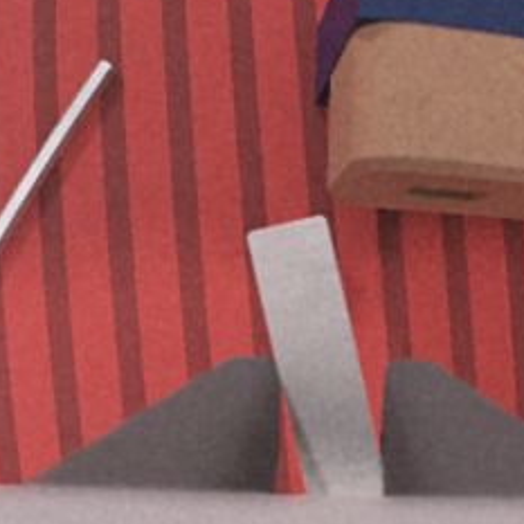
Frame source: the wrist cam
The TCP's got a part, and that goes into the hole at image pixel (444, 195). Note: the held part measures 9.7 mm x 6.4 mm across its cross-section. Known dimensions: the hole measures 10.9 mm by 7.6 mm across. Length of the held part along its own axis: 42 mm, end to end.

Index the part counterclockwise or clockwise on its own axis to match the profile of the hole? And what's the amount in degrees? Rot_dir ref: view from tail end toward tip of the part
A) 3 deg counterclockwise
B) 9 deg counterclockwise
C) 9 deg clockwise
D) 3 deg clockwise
C

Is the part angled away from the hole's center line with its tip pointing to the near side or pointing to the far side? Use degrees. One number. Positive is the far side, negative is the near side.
-2

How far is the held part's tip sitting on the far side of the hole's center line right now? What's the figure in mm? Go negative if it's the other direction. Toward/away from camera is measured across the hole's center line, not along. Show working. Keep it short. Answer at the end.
Tip at [286, 226], hole at [444, 195]
Gap along the axis ≈ 7.4 mm
Pushed straight in, it lands at [288, 168]
Its miss has a component of 22.1 px to the near side
Scale that way ≈ 1.5 px/mm
Offset = 22.1 / 1.5 = 14.7 mm
Answer: -14.7

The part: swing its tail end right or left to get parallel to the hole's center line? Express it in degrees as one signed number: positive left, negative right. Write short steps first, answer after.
Tip at [286, 226]
30 mm back along its center line: [340, 460]
If it were straight, that would be at [279, 467]
The difference has a component of 60.1 px right
At about 7.98 px/mm, that's 60.1 / 7.98 = 7.5 mm
Its tail end leans asin(7.5 / 30) = 14° that way, so its tip points left
Answer: 14

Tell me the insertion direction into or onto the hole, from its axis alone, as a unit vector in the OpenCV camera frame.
[0.03, -1.00, -0.09]

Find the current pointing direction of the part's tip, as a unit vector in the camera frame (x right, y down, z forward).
[-0.22, -0.97, -0.11]
